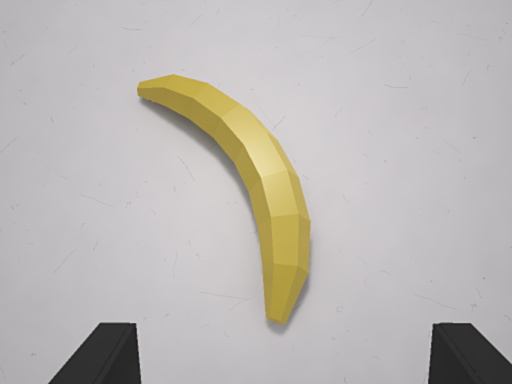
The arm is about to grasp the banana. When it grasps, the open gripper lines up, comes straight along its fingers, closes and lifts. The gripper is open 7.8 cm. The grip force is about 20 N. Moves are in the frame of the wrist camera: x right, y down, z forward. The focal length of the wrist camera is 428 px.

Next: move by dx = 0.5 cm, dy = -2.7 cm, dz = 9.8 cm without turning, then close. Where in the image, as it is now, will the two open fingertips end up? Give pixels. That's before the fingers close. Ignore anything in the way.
(202, 227) and (359, 226)

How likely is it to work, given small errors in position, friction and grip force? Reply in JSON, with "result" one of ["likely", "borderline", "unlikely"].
{"result": "borderline"}

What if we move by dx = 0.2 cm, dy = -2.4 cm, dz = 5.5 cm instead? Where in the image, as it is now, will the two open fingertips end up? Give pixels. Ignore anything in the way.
(182, 244) and (378, 243)
